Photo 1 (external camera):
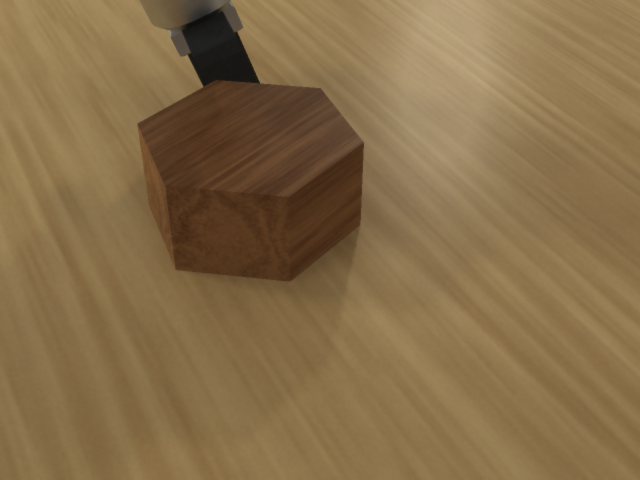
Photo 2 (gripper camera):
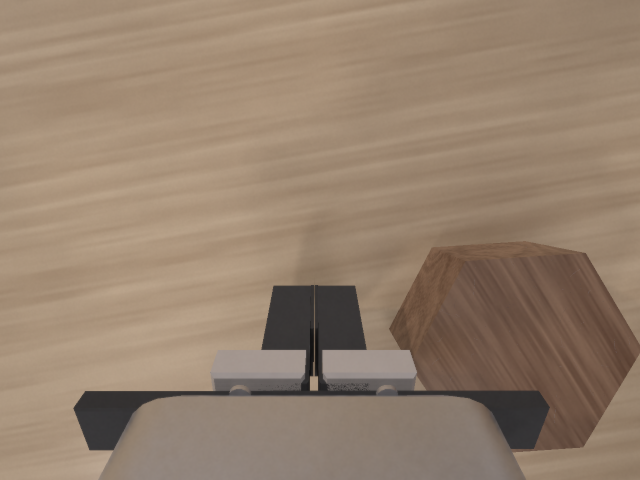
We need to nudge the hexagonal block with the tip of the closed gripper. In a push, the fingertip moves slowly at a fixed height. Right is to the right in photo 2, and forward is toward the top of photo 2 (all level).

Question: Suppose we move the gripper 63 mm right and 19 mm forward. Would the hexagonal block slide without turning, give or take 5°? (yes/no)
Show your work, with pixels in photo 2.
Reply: The push goes from [314, 307] to [486, 256].
In photo 2, it goes mostly right.
The center of mass is at [500, 337]. Projected to the push's height, it's at [493, 332].
The push's line passes above the center of mass.
Pushing right, above the center of mass, turns it clockwise.
Answer: no
